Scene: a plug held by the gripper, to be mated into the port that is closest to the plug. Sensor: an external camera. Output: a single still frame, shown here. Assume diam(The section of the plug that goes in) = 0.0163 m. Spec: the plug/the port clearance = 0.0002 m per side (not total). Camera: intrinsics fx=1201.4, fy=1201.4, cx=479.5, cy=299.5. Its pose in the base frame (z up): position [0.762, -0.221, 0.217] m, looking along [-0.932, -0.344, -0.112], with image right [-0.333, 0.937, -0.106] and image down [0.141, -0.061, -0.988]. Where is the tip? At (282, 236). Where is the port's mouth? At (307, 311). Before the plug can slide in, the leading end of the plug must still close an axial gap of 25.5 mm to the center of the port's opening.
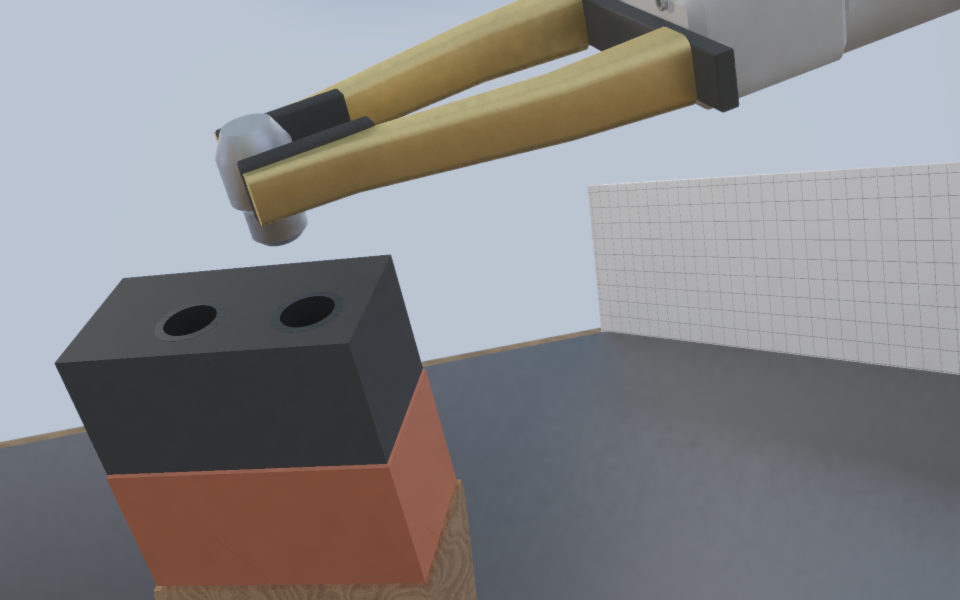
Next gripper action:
It's lined up and straight, so guide it straight in.
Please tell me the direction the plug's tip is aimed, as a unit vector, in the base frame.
[-0.43, -0.04, -0.90]
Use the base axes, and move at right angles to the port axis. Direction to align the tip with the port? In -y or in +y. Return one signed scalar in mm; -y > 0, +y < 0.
0.0
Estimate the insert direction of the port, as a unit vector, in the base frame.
[-0.42, -0.04, -0.90]
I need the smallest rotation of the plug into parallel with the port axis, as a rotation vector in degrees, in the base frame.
[0, 0, 0]
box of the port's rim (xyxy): [279, 296, 334, 327]
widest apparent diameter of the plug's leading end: 41 px
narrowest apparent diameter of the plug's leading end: 17 px
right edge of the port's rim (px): (334, 302)
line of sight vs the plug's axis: 65°
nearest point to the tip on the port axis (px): (282, 236)
